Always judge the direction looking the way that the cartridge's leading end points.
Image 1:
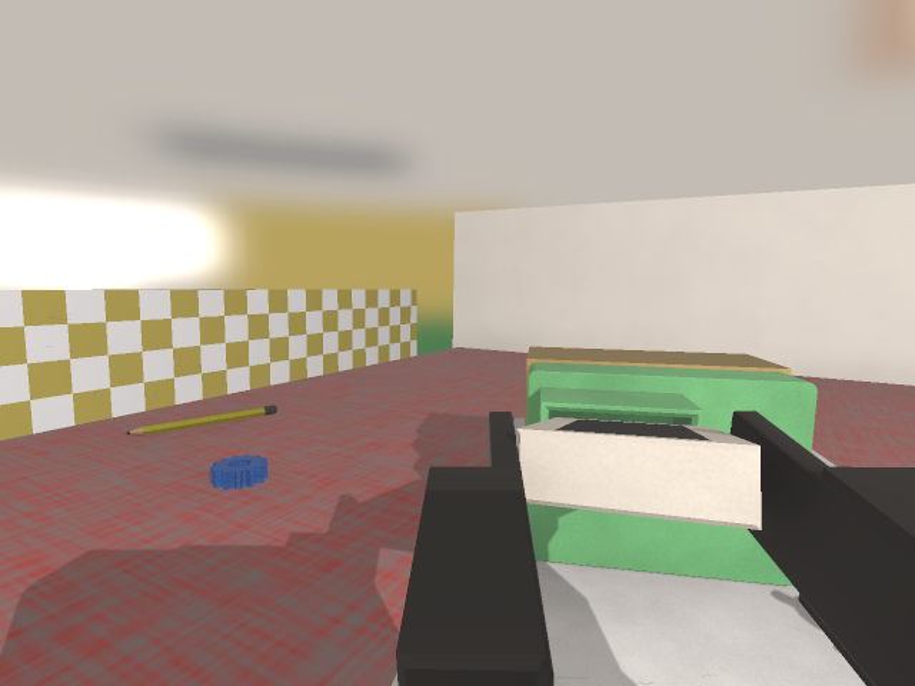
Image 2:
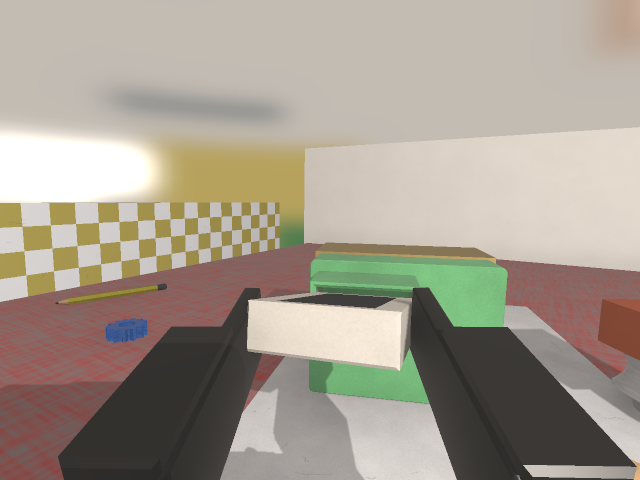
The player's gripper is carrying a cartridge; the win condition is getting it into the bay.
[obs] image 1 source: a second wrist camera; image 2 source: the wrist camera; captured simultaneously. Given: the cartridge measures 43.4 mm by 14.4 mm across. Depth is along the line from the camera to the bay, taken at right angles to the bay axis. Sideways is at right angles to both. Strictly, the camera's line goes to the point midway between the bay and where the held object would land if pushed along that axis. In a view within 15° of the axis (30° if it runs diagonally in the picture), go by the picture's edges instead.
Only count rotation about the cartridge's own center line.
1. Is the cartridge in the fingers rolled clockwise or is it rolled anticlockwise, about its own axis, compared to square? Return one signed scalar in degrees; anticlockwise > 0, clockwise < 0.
-3.1

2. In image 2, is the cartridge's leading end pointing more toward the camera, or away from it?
away
